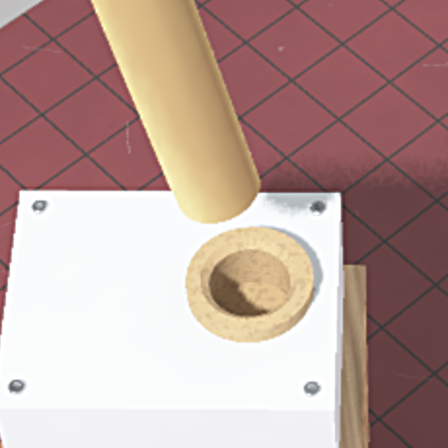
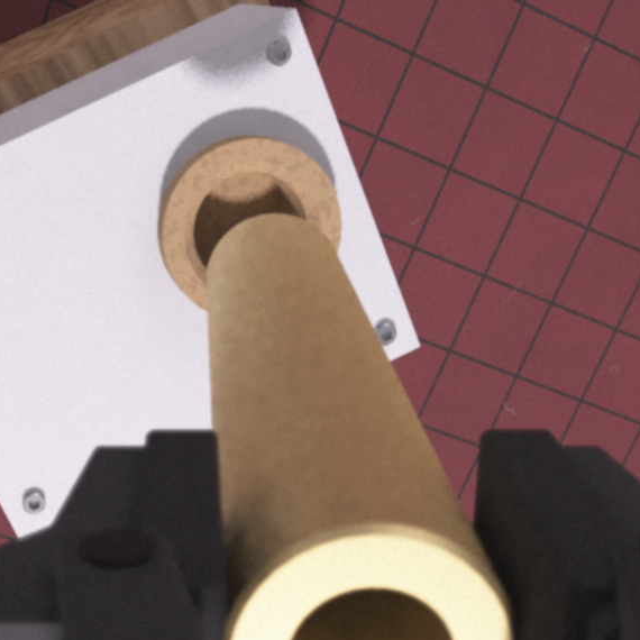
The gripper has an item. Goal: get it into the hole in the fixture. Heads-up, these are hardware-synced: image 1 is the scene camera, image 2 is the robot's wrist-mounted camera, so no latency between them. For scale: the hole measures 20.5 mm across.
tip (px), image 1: x=218, y=191
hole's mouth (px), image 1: x=249, y=278
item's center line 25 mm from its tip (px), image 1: x=190, y=119
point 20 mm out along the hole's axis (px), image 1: x=244, y=230
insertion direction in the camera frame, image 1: [0.01, 0.55, 0.83]
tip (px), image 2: x=274, y=281
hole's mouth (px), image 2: x=253, y=232
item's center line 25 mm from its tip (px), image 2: x=285, y=326
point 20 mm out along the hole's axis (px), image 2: x=284, y=255
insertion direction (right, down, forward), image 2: [-0.20, -0.32, 0.92]
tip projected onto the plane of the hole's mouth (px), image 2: x=223, y=238
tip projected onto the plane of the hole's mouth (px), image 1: x=228, y=273
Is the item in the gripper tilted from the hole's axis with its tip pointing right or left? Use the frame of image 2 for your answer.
right
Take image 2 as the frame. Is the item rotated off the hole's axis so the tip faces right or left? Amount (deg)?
right, 12°
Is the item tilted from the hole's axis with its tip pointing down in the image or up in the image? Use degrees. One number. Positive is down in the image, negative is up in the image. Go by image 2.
-1
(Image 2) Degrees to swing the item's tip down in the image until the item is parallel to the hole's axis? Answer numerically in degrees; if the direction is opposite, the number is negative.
1
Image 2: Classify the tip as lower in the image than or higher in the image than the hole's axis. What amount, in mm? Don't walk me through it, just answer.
lower, 1 mm
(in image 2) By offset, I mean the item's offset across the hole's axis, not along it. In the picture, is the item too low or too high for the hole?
It's too low in the picture.
